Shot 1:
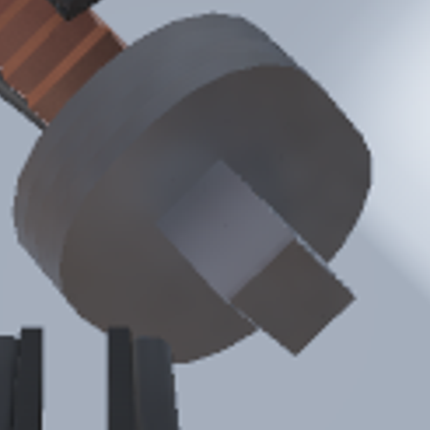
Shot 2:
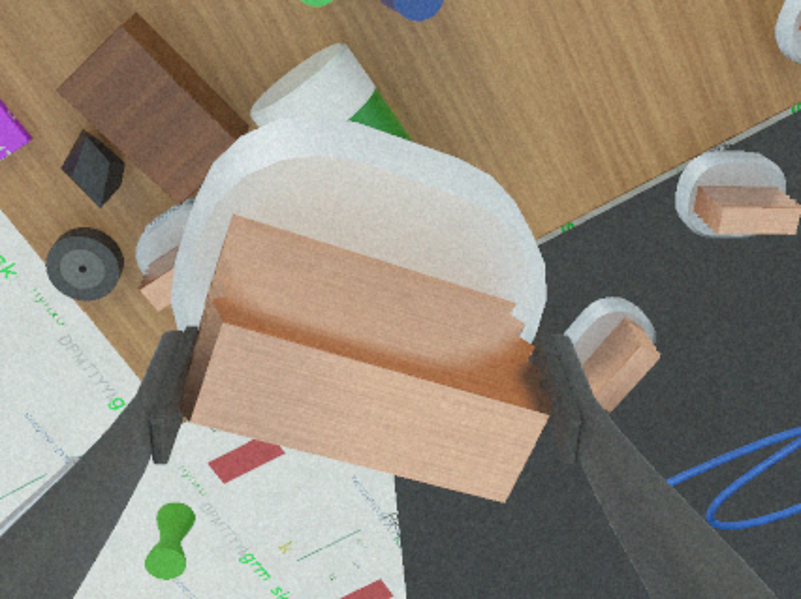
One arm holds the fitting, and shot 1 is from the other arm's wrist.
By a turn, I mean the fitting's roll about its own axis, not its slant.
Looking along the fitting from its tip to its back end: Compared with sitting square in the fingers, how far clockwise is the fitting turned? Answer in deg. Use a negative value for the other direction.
-19

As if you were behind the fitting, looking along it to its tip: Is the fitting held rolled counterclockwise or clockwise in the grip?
clockwise

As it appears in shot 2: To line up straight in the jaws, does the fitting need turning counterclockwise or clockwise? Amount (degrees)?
19 deg counterclockwise

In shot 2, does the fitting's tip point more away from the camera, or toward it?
away
